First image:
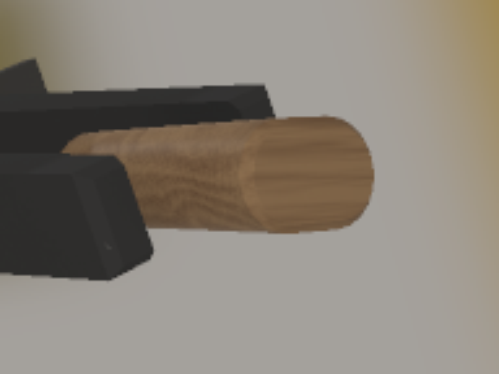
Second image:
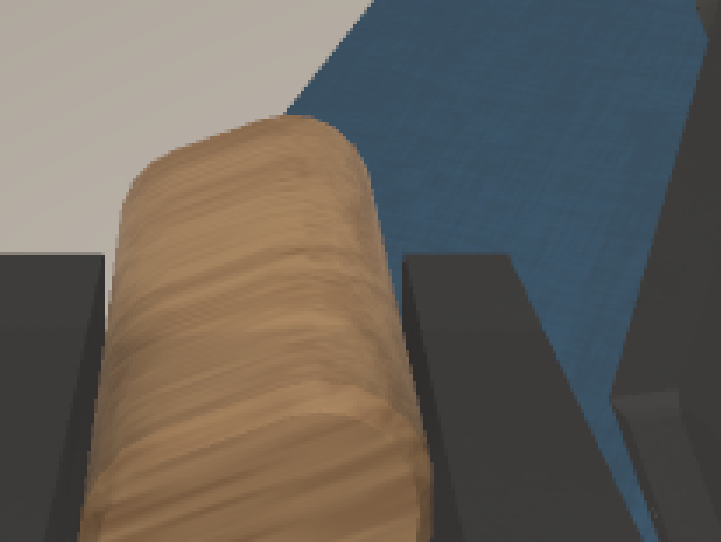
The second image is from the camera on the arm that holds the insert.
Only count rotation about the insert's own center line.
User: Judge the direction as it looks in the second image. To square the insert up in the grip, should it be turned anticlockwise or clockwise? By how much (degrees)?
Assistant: Clockwise, 19°
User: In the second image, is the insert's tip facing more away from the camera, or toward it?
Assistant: Away
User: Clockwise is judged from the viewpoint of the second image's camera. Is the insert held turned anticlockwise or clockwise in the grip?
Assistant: Anticlockwise
